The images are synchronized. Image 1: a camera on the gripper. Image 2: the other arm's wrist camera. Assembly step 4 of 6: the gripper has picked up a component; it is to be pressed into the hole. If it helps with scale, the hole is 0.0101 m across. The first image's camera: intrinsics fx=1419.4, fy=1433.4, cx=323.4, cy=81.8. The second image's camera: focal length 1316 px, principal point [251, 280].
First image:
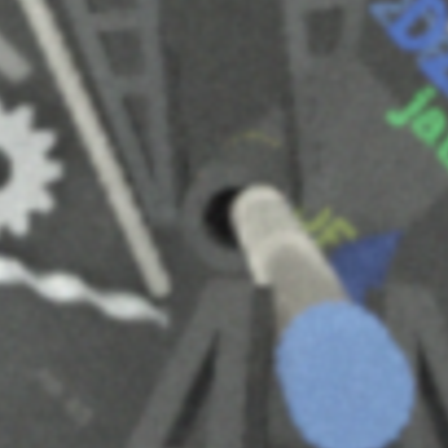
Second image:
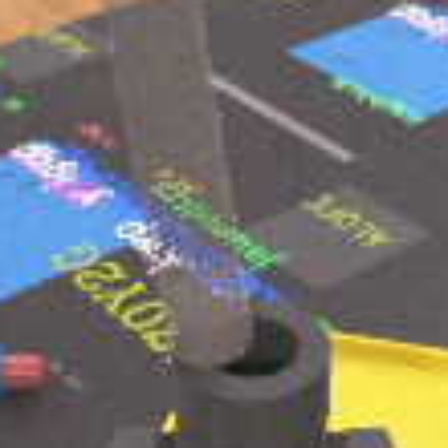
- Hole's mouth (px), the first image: [235, 218]
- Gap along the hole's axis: 0.6 mm
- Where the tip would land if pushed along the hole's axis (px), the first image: [261, 213]
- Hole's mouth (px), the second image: [251, 346]
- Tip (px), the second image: [212, 343]
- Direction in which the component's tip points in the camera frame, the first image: [-0.12, -0.06, 0.99]
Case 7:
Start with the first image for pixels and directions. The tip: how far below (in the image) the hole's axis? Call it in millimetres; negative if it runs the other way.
-0.8
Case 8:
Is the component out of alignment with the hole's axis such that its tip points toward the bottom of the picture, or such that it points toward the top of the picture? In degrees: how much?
0 deg
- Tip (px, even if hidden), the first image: [260, 213]
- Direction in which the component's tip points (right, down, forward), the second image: [0.12, 0.81, 0.57]
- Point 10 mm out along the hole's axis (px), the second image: [251, 267]
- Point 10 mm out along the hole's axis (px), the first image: [230, 228]
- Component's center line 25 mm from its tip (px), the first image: [275, 241]
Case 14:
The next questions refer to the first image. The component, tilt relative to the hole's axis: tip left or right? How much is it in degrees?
7 deg left
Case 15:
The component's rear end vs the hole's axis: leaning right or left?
Right
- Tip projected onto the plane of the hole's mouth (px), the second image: [212, 348]
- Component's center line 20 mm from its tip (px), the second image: [182, 177]
